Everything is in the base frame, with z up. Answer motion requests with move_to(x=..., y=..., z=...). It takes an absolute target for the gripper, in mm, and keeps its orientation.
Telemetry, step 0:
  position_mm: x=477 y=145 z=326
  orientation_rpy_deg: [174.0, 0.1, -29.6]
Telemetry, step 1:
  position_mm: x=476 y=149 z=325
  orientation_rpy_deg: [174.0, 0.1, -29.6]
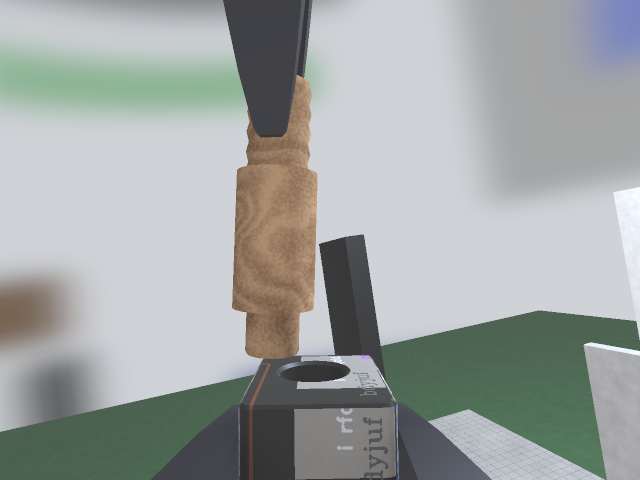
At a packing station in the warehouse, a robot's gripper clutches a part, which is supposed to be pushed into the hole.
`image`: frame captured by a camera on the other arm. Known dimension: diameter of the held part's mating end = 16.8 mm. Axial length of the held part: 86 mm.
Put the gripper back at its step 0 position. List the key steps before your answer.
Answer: Now at x=476 y=149 z=325
Move by x=1 y=-4 z=1
x: 476 + 1 = 477
y: 149 - 4 = 145
z: 325 + 1 = 326
=> move_to(x=477, y=145, z=326)
